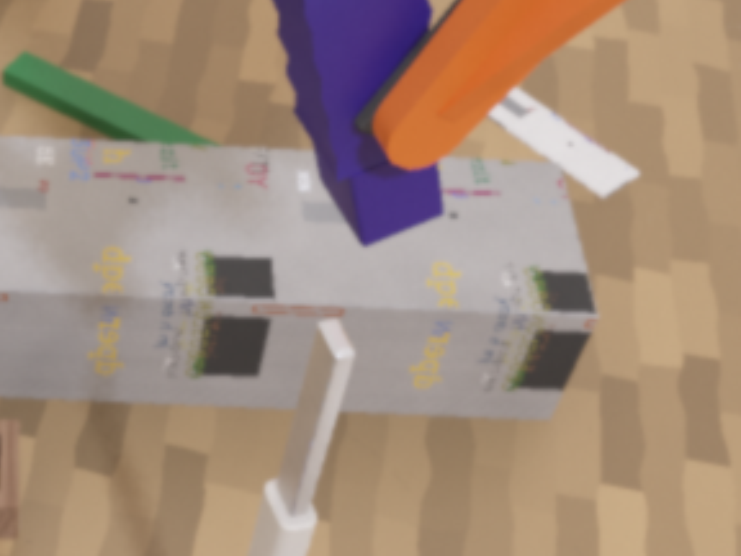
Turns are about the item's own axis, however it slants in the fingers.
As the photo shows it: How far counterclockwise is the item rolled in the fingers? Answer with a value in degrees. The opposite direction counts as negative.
1
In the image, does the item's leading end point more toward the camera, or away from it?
away
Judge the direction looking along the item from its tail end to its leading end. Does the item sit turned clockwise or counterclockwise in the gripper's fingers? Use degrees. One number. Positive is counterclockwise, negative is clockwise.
1
